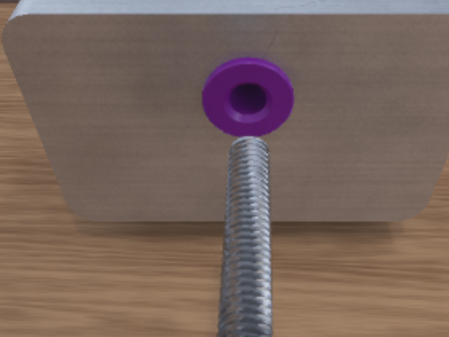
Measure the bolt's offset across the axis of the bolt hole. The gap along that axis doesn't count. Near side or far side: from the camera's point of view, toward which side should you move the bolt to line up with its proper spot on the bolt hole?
Far side
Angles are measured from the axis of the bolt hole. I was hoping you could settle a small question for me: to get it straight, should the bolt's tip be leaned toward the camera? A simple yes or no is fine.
Yes
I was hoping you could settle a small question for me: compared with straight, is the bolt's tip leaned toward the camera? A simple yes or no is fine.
No
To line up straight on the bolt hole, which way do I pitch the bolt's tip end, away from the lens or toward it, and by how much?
Toward the lens, 2°
